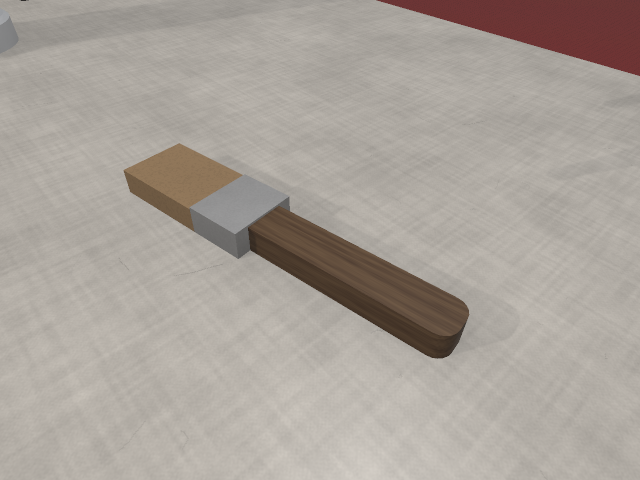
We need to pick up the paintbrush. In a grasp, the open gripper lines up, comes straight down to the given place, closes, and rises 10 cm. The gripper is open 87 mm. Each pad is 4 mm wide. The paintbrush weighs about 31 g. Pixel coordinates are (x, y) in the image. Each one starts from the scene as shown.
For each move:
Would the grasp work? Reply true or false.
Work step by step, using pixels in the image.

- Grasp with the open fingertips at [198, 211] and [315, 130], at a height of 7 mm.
Way in: a finger hits the paintbrush at [192, 209].
Answer: false

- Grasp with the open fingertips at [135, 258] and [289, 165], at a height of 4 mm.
Way in: clear.
The fingers overlap it by 9 mm from their tips.
Width at the pads: 30 mm
Once gripped, the pads press on it head-on.
Weight: about 31 g
Center of mass: [262, 226], 25 mm horizontally from the middle of where it's gripped
The pads can hold that.
Answer: true

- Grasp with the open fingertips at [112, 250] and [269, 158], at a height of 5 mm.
Way in: clear.
The fingers overlap it by 7 mm from their tips.
Width at the pads: 31 mm
Once gripped, the pads press on it head-on.
Weight: about 31 g
Center of mass: [262, 226], 35 mm horizontally from the middle of where it's gripped
The pads can hold that.
Answer: true

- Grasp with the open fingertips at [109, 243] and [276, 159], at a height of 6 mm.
Way in: clear.
The fingers overlap it by 6 mm from their tips.
Width at the pads: 31 mm
Once gripped, the pads press on it about 5° from head-on.
Weight: about 31 g
Center of mass: [262, 226], 34 mm horizontally from the middle of where it's gripped
The pads can hold that.
Answer: true

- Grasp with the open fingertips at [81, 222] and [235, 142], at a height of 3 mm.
Way in: clear.
The fingers overlap it by 9 mm from their tips.
Width at the pads: 30 mm
Once gripped, the pads press on it head-on.
Weight: about 31 g
Center of mass: [262, 226], 62 mm horizontally from the middle of where it's gripped
The pads can hold that.
Answer: true
